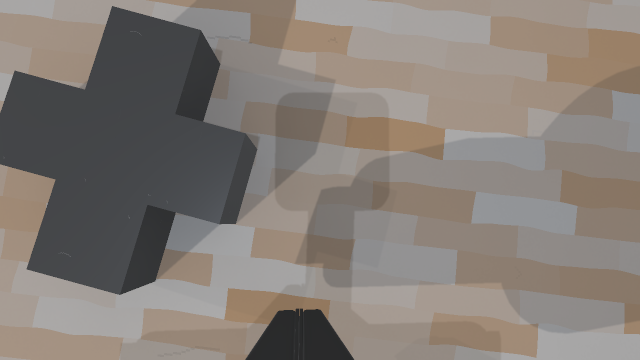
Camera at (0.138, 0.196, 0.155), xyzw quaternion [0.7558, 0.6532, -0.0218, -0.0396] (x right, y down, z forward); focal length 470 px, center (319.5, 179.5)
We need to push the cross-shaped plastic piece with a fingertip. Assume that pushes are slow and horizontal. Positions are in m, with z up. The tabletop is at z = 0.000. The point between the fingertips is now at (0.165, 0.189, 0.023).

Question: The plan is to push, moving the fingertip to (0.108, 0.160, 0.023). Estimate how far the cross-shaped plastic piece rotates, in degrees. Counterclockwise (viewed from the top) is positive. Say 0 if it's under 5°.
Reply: 29

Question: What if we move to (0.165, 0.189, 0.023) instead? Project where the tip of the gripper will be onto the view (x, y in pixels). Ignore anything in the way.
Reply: (300, 322)
